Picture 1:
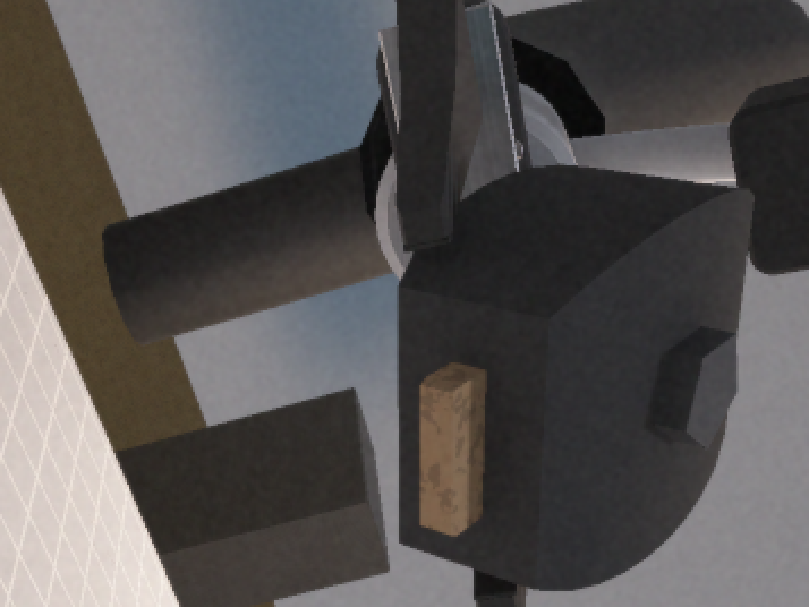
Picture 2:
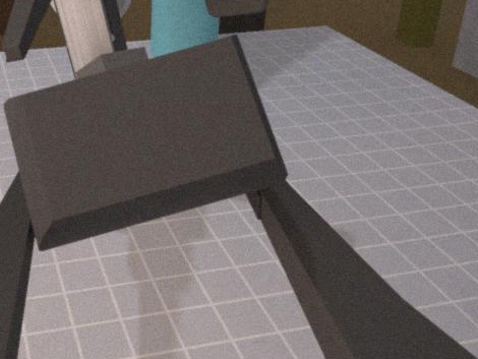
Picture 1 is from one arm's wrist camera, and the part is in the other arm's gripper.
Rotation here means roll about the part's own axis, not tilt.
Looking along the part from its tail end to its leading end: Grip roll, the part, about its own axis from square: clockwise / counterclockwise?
counterclockwise
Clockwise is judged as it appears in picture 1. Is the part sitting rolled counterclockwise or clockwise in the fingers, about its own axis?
clockwise
